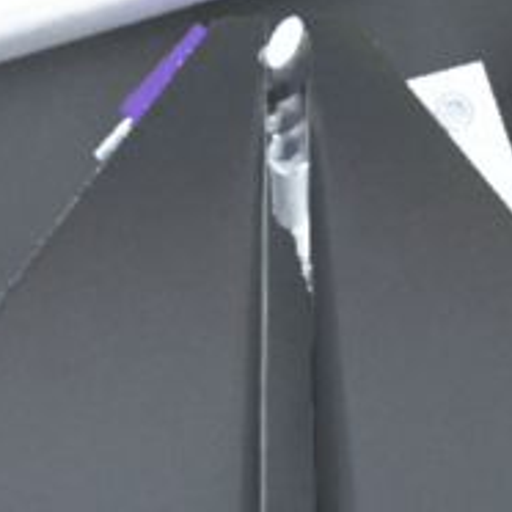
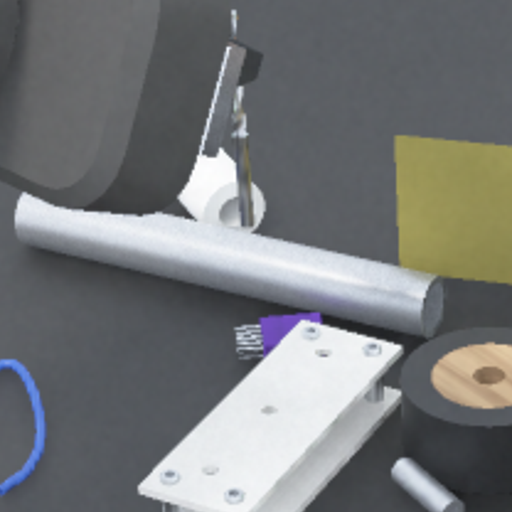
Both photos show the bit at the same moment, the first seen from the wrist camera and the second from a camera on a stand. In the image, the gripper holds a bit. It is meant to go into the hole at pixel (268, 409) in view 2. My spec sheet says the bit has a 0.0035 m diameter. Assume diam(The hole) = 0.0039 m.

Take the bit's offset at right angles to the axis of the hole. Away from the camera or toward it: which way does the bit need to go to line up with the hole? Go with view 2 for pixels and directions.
toward
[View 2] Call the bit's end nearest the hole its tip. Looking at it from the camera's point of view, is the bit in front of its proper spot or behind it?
behind
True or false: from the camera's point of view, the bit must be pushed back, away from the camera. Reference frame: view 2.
False
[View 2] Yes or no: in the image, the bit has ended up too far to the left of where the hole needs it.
Yes
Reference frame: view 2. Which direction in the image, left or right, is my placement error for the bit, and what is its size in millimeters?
Left, 1 mm
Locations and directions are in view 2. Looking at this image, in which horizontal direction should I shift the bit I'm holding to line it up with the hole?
To the right.
